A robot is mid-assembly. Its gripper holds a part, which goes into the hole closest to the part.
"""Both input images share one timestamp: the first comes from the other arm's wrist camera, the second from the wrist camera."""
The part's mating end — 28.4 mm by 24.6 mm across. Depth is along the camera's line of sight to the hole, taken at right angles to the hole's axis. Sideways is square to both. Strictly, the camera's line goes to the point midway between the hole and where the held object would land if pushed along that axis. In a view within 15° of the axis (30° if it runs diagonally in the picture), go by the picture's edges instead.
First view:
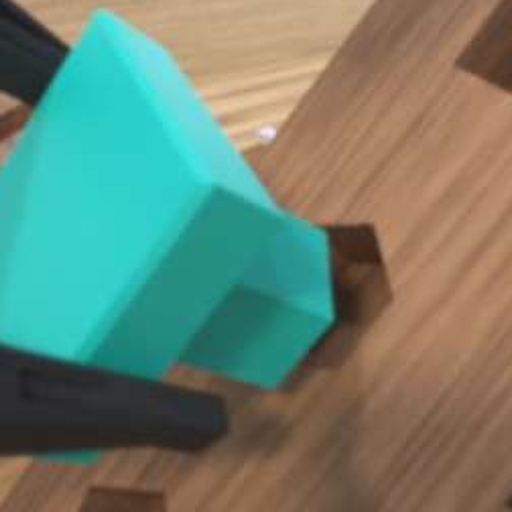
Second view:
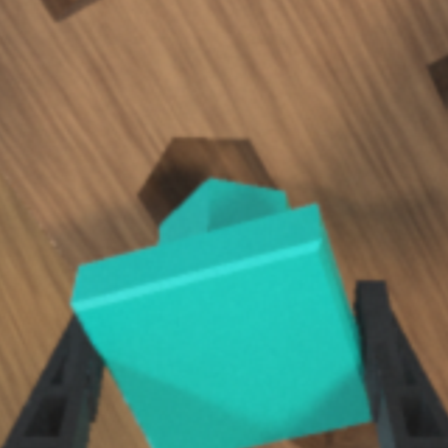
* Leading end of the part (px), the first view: [269, 301]
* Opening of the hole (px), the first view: [319, 294]
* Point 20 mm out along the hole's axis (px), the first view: [243, 243]
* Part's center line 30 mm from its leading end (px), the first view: [97, 235]
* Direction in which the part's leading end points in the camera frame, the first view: [0.60, 0.19, 0.77]
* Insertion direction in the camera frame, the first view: [0.49, 0.28, 0.82]
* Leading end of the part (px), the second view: [233, 237]
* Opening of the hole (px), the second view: [210, 197]
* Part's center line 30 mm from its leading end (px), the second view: [233, 344]
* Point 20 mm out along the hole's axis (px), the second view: [205, 244]
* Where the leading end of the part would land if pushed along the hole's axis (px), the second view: [235, 211]
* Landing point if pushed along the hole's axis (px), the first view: [310, 326]

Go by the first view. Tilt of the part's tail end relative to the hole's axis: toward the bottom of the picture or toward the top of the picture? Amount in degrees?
Down, 7.6°

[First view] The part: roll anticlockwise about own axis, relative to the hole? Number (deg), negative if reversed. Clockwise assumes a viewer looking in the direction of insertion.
-10.7

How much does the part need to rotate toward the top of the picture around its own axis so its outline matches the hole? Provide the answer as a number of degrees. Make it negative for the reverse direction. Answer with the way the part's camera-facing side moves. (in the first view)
10.7

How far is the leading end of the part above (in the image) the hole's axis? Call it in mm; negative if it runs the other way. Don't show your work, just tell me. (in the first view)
-5

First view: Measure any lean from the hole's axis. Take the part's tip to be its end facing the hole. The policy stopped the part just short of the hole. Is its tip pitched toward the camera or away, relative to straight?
Its tip is pitched toward the camera.

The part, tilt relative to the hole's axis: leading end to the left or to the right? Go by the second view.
Left

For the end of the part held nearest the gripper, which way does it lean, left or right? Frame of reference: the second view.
right
